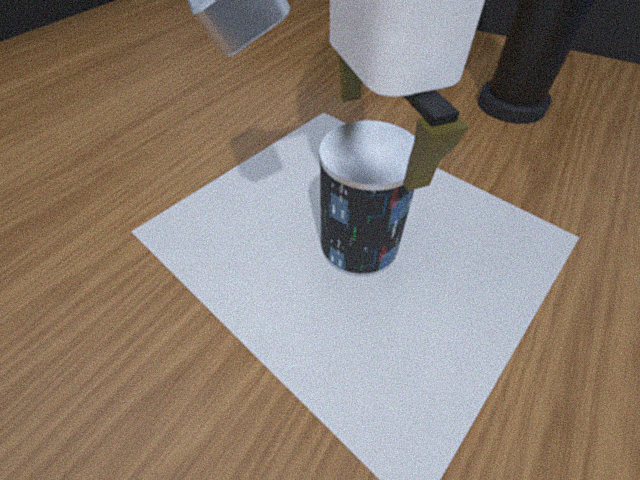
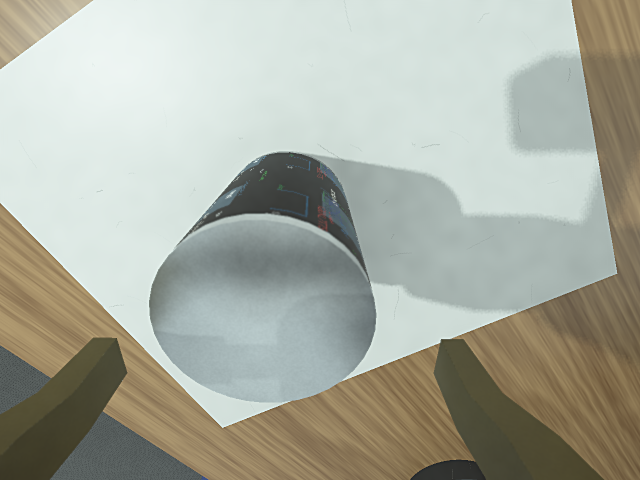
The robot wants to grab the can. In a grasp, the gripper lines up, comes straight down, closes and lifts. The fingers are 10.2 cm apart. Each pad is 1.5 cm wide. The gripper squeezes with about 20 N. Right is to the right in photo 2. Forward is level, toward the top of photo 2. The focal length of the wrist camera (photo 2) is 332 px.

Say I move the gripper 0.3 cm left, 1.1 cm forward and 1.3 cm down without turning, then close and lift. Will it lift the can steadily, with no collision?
Yes

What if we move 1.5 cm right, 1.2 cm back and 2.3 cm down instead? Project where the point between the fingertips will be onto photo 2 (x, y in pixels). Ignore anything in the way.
[324, 337]

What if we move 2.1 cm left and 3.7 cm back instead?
[229, 433]

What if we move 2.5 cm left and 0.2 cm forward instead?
[202, 351]

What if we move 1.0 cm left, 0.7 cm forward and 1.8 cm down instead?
[256, 305]

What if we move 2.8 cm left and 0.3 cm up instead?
[191, 364]

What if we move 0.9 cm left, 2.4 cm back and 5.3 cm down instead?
[275, 315]

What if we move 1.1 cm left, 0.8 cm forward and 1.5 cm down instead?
[254, 308]

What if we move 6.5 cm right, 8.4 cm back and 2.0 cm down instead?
[427, 454]
